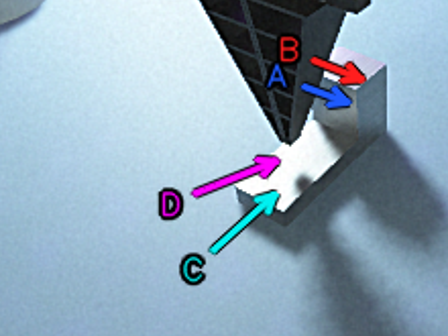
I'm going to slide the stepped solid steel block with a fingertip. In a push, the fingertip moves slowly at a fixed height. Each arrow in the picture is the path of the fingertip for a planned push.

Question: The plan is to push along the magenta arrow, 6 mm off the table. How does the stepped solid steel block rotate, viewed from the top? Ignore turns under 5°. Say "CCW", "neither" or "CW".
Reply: CCW
